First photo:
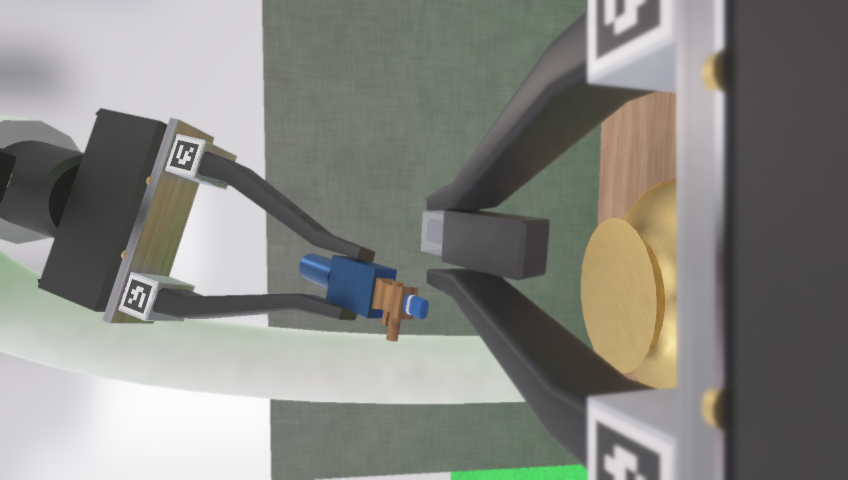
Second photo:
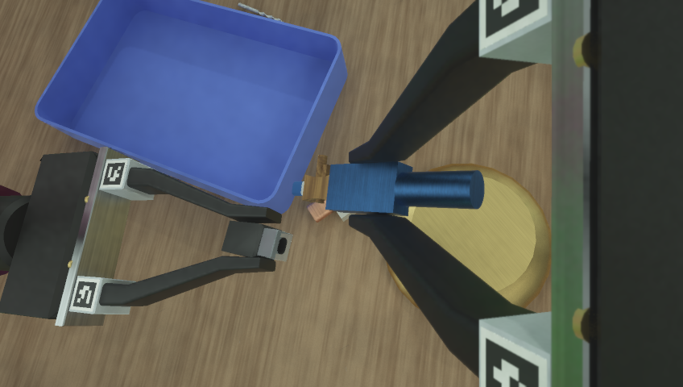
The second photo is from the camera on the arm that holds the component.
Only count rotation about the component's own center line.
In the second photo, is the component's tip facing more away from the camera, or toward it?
away
